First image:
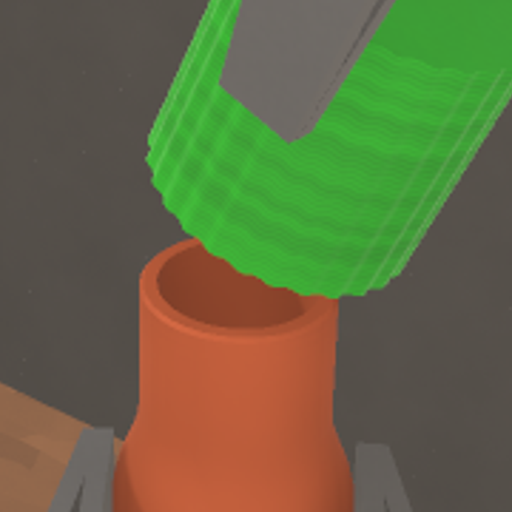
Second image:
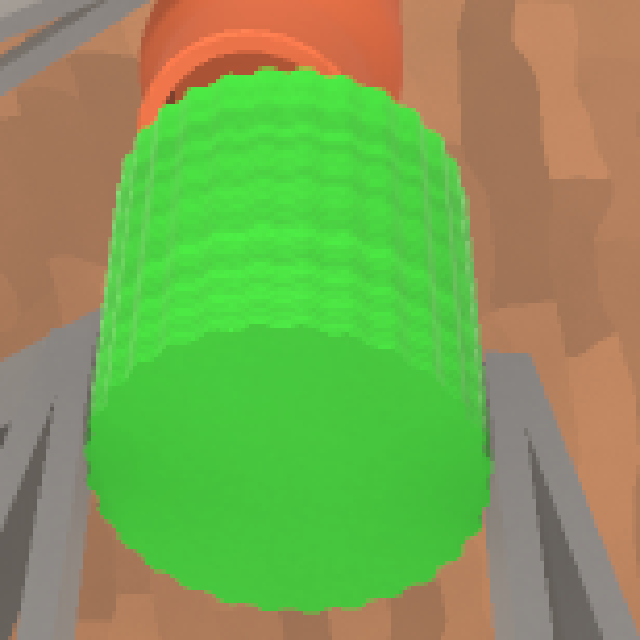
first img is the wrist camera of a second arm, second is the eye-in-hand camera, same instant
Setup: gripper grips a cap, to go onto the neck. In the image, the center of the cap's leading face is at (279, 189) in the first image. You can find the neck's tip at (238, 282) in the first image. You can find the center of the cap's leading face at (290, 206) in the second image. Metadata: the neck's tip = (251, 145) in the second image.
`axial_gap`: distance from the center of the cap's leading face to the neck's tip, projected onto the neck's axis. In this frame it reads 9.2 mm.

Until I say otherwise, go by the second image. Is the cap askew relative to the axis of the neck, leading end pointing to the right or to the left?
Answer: Left
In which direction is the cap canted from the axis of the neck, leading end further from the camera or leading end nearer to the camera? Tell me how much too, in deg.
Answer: 22 degrees nearer
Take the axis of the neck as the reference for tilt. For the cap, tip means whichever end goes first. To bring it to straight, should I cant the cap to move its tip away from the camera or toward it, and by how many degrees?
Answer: Tip away from the camera, 22°
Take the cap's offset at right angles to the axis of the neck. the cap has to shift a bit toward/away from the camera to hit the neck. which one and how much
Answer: toward, 1.2 mm
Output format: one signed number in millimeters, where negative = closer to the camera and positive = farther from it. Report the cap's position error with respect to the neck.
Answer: 1.2
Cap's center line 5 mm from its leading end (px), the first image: (300, 150)
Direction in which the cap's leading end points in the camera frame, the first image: [-0.32, 0.78, 0.53]
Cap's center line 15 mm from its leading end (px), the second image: (288, 350)
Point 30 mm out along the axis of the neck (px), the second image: (220, 274)
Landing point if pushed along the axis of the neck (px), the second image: (295, 170)
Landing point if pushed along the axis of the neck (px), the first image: (276, 273)
